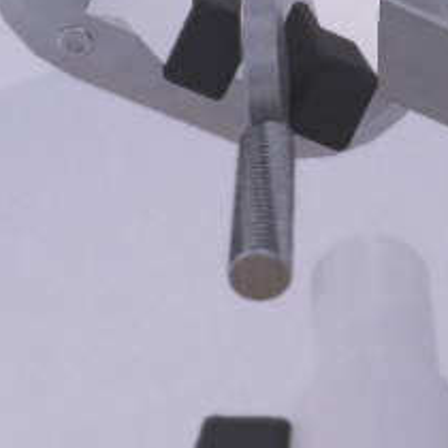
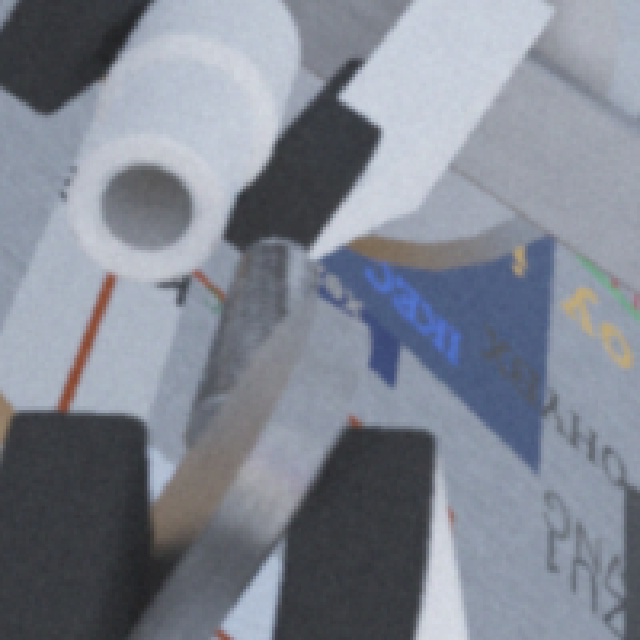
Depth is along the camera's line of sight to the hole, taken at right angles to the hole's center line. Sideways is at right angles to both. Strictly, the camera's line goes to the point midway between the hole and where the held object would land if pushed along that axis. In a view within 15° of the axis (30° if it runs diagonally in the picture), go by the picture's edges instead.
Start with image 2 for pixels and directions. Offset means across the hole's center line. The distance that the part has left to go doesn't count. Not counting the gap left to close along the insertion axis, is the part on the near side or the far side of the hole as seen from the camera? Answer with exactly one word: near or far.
far
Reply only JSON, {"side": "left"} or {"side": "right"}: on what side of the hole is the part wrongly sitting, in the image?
{"side": "right"}
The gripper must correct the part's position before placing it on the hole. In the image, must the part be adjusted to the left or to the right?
To the left
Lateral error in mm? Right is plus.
10.0 mm
